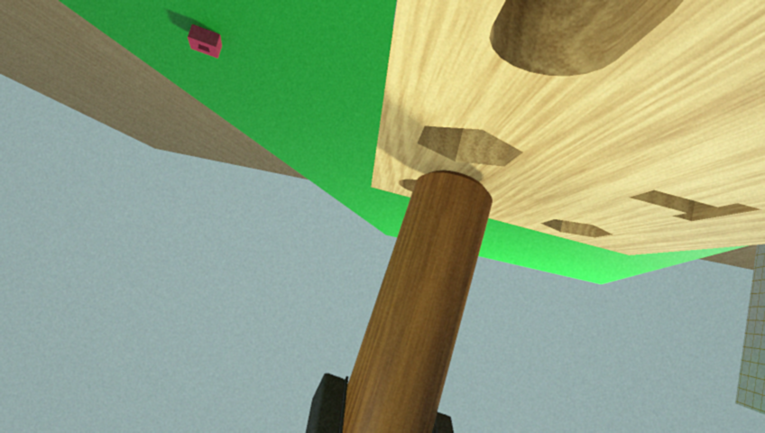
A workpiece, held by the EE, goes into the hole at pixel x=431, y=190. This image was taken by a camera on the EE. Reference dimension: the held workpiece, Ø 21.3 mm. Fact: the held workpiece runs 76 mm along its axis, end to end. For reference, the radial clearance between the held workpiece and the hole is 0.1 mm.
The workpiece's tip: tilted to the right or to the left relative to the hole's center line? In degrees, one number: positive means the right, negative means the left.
+3

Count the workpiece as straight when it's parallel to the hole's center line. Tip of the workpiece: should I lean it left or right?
Left.

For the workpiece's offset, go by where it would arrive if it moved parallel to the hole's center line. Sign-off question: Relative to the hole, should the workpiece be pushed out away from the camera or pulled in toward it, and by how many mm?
Out away from the camera, 19.6 mm

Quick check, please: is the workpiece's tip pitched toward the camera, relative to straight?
No

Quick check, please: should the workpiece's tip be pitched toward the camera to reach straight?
Yes
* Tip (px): (455, 187)
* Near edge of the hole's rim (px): (432, 182)
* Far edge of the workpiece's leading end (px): (451, 199)
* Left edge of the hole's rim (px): (398, 182)
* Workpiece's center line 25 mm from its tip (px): (429, 272)
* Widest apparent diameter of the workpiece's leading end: 64 px
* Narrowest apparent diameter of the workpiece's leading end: 28 px
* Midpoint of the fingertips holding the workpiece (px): (382, 404)
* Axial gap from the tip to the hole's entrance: 2.0 mm
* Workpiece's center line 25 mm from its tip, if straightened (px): (433, 276)
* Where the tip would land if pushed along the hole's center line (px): (456, 179)
